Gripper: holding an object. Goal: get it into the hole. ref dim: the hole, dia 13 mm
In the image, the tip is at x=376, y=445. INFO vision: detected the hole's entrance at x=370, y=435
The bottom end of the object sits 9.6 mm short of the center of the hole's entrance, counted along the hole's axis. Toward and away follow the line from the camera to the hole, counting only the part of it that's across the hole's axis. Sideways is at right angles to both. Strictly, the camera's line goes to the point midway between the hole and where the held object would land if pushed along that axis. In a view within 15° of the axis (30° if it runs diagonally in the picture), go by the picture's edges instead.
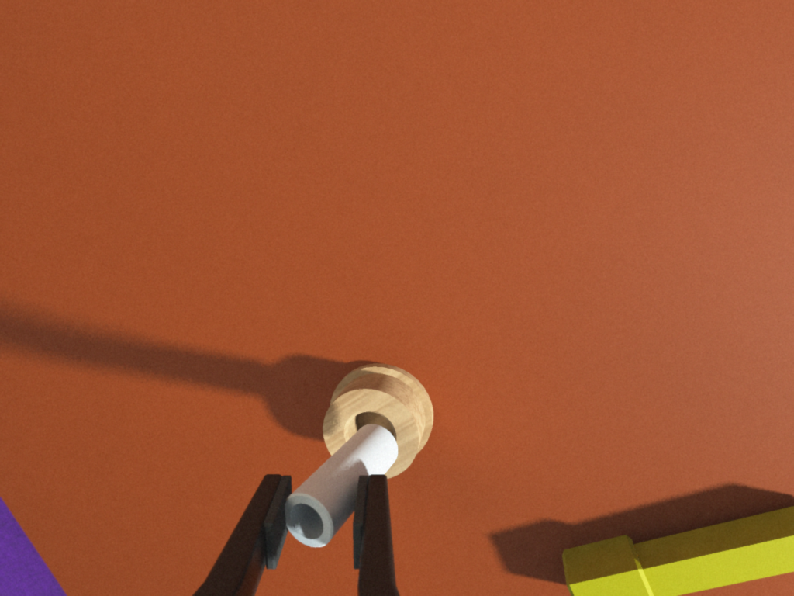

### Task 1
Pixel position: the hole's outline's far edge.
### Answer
x=360, y=453
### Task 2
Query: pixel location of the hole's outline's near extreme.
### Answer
x=379, y=416
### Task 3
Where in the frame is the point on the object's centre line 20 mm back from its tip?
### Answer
x=335, y=489
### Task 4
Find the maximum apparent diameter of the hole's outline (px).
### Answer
48 px
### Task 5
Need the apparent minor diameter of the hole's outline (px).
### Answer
42 px
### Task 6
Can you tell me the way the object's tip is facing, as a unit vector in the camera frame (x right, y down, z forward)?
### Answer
[0.40, -0.22, 0.89]
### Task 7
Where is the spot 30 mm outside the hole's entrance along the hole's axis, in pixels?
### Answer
x=334, y=501
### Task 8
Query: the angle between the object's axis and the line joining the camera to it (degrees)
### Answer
39.0 deg
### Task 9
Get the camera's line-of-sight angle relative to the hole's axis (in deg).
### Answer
31.4 deg
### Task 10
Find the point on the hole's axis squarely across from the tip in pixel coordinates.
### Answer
x=360, y=453
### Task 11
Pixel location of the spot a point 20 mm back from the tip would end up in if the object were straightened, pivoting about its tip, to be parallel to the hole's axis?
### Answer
x=353, y=492
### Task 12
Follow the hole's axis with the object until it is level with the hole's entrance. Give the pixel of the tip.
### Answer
x=385, y=428
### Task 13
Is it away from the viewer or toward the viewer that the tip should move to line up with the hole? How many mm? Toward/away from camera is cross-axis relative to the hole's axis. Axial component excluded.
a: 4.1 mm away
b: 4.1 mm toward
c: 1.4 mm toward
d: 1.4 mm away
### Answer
a
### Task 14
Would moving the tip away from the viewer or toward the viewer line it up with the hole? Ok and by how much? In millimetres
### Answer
away, 4.1 mm
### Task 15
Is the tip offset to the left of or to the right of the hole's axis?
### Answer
right
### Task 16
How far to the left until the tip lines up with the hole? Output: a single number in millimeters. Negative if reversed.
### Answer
2.7
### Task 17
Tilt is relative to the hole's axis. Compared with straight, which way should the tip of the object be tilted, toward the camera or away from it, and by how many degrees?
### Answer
Away from the camera, 5.9°
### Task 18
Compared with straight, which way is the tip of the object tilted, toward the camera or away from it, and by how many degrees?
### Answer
Toward the camera, 5.9°
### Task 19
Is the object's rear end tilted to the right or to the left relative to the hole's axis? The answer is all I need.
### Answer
left
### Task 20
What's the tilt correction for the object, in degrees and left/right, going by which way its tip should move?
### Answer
10.7° left
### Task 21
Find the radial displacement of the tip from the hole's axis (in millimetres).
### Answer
4.9 mm
